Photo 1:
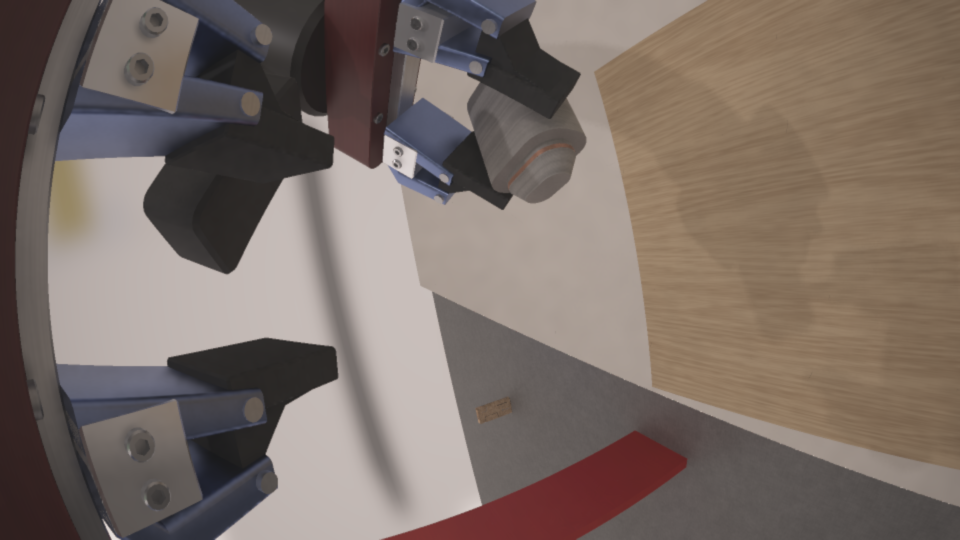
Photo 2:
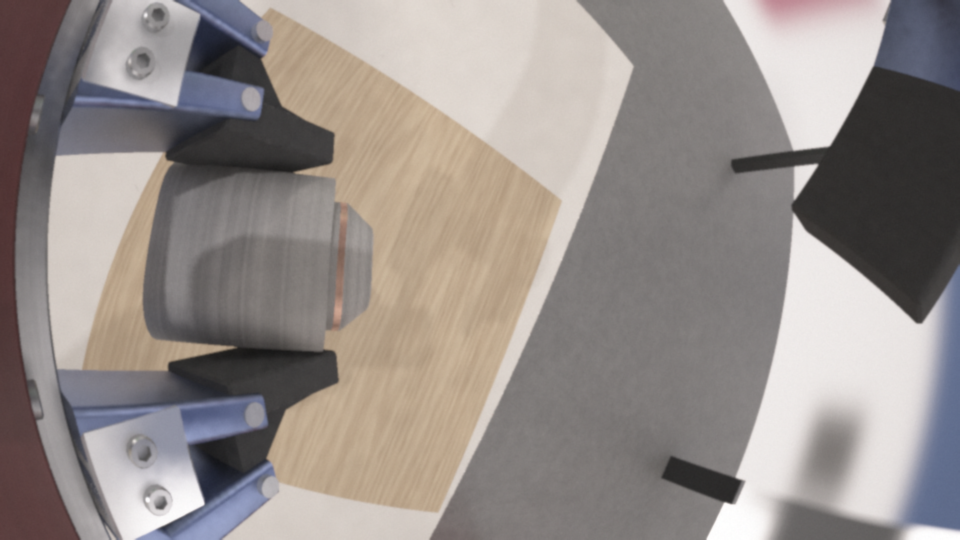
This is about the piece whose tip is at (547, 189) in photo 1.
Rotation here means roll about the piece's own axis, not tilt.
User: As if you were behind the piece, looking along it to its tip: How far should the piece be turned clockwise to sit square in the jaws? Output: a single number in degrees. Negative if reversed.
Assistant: +11
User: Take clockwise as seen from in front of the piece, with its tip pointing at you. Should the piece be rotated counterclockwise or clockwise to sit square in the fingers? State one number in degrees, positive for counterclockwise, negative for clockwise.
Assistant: +11
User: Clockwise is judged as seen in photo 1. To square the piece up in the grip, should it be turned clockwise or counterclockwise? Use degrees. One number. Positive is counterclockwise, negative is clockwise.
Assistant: +11
